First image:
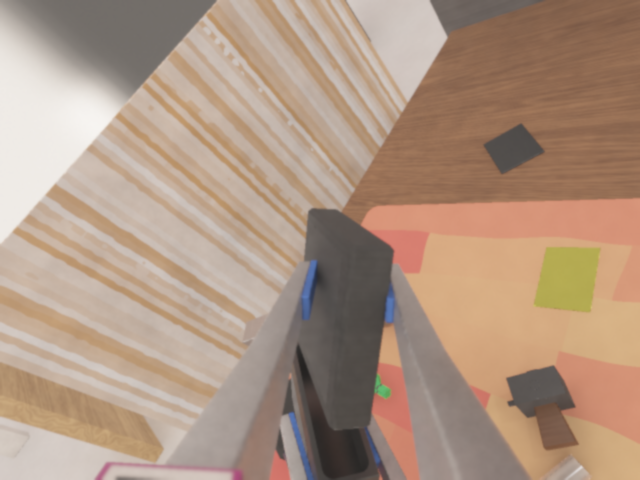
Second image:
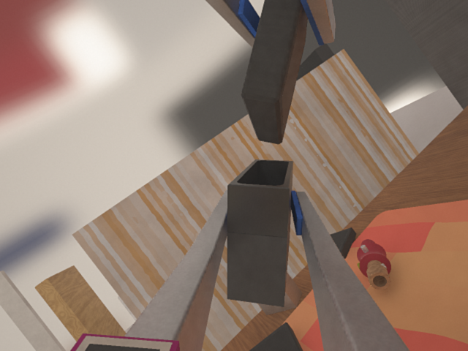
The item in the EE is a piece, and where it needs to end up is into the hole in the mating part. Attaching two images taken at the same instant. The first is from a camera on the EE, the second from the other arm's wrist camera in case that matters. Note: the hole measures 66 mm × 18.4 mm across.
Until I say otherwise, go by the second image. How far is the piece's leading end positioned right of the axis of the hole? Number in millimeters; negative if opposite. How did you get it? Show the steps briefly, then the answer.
Leading end at [265, 126], hole at [267, 170]
Gap along the axis ≈ 21.2 mm
Pushed straight in, it lands at [263, 171]
Its miss has a component of 3.9 px left
Scale that way ≈ 2.09 px/mm
Offset = 3.9 / 2.09 = 1.9 mm
Answer: -1.9
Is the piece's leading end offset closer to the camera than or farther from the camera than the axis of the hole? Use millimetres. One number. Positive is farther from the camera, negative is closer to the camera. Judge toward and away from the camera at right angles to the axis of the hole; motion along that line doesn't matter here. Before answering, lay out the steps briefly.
The second image: leading end at [265, 126], hole at [267, 170]
The first image: leading end at [327, 377], hole at [327, 398]
Let g be the gap along the axis, d the offset away from the second image's camera, and s the offset to the right in the second image
s ≈ -1.9 mm
In the second image it looks 20.1 mm out along the axis: 0.98 g + 0.17 d = 20.1
In the first image it looks 7.9 mm out along the axis: 0.55 g + 0.78 d + 0.3 s = 7.9
Solving: g = 21.2 mm, d = -4.1 mm
Answer: -4.1
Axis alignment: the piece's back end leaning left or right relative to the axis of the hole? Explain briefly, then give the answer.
Leading end at [265, 126]
50 mm back along its center line: [288, 27]
If it were straight, that would be at [268, 7]
The difference has a component of 22.0 px right
At about 2.23 px/mm, that's 22.0 / 2.23 = 9.9 mm
Its back end leans asin(9.9 / 50) = 11° that way, so its leading end points left
Answer: Right
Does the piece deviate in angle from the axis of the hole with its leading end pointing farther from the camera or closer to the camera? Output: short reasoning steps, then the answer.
If it were straight, the piece would be seen about 88° from end-on
It's seen about 107° from end-on
Its back end leans 107 - 88 = 19° farther from the camera, so its leading end points closer to the camera
Answer: Closer
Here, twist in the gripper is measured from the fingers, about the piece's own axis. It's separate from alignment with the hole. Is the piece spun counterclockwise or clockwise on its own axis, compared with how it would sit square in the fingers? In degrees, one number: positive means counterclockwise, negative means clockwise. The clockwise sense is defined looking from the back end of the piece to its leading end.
+18
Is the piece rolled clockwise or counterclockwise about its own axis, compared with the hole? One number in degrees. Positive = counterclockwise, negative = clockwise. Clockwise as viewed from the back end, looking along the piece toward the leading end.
0
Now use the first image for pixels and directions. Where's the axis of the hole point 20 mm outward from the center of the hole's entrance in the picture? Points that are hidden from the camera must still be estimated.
[328, 369]
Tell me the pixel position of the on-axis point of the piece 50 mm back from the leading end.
[340, 257]
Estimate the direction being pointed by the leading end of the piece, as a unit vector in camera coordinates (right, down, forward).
[-0.09, 0.97, 0.24]
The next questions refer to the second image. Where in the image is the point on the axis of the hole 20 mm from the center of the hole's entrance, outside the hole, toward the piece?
[268, 128]
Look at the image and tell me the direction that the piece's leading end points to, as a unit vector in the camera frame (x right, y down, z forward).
[-0.24, 0.97, -0.10]
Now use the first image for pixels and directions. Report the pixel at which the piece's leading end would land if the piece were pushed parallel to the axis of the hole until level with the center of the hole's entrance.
[326, 407]
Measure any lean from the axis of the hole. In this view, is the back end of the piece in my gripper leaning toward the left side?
No
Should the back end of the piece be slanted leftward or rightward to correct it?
It should be slanted leftward.
